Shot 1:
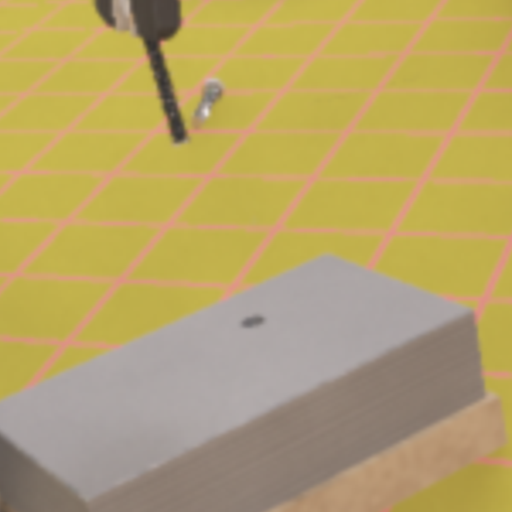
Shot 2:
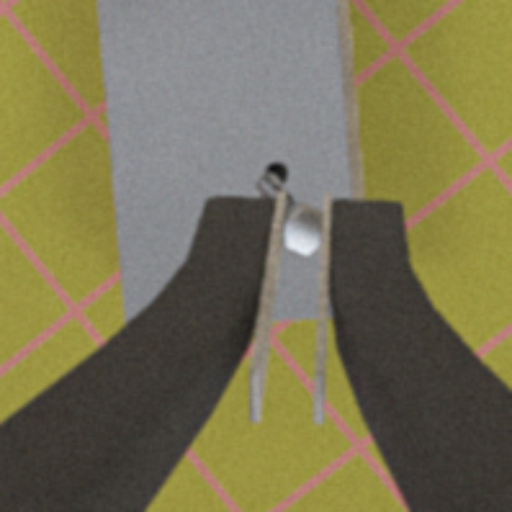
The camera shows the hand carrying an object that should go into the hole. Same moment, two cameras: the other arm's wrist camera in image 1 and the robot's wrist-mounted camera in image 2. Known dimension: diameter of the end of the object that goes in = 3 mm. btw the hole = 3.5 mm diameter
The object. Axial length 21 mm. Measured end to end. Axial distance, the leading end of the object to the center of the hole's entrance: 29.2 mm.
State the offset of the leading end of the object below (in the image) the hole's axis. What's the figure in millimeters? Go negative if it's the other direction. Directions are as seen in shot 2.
-4.9
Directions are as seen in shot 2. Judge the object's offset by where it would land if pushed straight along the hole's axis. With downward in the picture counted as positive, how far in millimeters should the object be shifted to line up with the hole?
+4.9 mm
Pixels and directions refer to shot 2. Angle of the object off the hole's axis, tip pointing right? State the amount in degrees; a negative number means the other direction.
-14
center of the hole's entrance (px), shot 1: (252, 321)
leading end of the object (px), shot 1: (181, 143)
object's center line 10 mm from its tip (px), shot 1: (160, 71)
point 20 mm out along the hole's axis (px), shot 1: (226, 194)
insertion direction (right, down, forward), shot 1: [0.21, 0.87, 0.44]
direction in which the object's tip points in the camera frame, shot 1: [0.29, 0.93, 0.21]
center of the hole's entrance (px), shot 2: (276, 173)
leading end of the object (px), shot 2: (267, 184)
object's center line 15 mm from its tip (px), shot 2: (292, 217)
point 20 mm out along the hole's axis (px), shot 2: (268, 206)
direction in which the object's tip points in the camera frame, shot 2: [-0.23, -0.04, 0.97]
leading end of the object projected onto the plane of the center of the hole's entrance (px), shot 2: (279, 140)
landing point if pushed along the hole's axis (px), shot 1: (222, 332)
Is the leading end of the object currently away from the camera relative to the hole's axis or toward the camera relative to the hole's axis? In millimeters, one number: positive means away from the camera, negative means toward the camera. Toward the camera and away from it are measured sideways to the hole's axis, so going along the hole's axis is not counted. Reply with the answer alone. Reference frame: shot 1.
-1.6
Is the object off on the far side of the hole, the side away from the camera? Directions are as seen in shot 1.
No
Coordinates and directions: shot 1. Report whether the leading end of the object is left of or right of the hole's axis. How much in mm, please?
4.6 mm left
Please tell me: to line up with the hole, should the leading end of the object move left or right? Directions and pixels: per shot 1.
right
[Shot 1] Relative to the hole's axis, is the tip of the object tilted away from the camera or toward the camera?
toward
